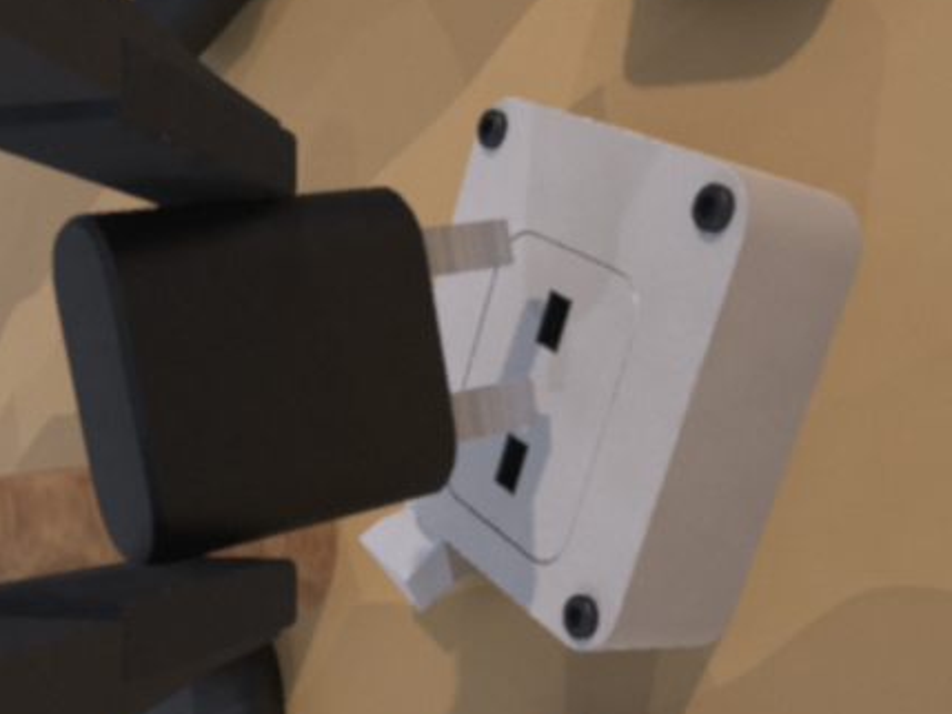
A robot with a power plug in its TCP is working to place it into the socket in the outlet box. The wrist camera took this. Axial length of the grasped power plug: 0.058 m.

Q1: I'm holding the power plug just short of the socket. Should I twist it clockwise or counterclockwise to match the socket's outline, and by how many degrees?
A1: Clockwise, 21.8 degrees.
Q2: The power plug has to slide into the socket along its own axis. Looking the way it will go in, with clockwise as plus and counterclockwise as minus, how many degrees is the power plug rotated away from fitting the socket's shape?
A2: -21.8°
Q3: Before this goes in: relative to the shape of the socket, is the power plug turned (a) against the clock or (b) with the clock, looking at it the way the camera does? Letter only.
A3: a
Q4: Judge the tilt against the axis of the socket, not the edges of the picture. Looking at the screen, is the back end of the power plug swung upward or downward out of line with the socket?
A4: downward
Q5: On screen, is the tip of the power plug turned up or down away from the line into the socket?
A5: up
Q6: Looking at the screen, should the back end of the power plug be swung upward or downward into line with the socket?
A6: upward
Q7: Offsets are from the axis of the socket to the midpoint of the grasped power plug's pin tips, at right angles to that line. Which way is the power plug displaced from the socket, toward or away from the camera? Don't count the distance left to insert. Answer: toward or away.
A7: toward
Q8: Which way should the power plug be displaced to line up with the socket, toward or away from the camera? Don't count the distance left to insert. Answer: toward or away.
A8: away
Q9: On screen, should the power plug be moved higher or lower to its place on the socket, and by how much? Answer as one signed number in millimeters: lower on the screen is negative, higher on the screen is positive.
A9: -9.7 mm
